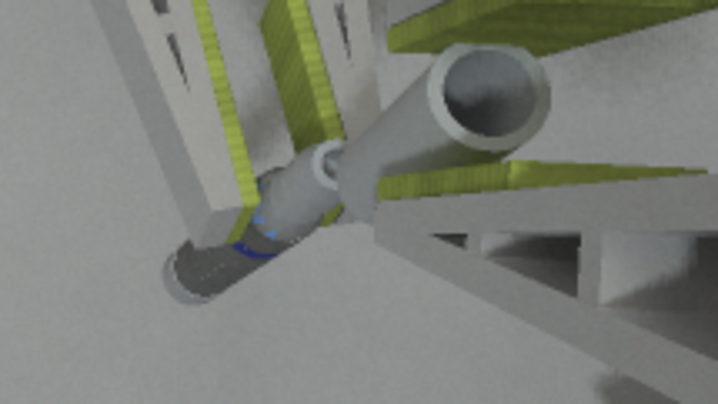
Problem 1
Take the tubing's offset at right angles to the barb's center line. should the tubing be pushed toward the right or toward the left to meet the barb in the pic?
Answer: toward the left
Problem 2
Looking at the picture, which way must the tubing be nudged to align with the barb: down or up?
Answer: Up
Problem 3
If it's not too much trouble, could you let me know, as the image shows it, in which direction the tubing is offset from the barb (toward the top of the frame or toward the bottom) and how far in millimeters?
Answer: Toward the bottom of the frame, 5.0 mm
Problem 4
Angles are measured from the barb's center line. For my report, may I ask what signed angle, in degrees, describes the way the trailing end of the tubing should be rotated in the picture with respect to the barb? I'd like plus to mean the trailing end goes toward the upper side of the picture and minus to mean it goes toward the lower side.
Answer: -4°
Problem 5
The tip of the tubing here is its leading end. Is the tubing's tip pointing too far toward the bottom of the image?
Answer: Yes
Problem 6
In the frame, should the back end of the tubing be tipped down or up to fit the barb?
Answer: down
